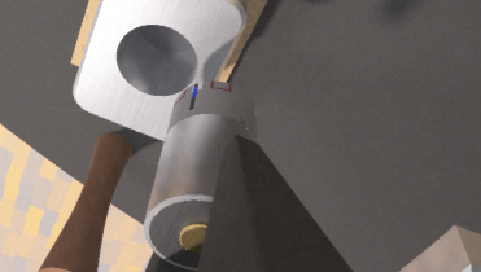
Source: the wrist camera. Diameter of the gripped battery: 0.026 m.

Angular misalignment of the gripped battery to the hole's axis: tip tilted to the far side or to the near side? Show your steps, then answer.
Tip at (214, 116)
50 mm back along its center line: (199, 237)
If it were straight, that would be at (196, 245)
The difference has a component of 8.2 px to the near side
At about 2.68 px/mm, that's 8.2 / 2.68 = 3.1 mm
Its tail end leans asin(3.1 / 50) = 4° that way, so its tip points to the far side
Final answer: Far side
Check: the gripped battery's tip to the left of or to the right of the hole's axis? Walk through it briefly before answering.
Tip at (214, 116), hole at (156, 61)
Gap along the axis ≈ 13.7 mm
Pushed straight in, it lands at (217, 91)
Its miss has a component of 67.1 px right
Scale that way ≈ 3.07 px/mm
Offset = 67.1 / 3.07 = 21.9 mm
Final answer: Right
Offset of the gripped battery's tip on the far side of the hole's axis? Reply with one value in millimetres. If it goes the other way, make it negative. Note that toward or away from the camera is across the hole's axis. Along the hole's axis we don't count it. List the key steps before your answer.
Tip at (214, 116), hole at (156, 61)
Gap along the axis ≈ 13.7 mm
Pushed straight in, it lands at (217, 91)
Its miss has a component of 14.5 px to the far side
Scale that way ≈ 2.56 px/mm
Offset = 14.5 / 2.56 = 5.7 mm
Final answer: 5.7
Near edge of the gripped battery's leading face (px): (224, 81)
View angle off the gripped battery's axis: 34°
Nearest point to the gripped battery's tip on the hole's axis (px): (147, 85)
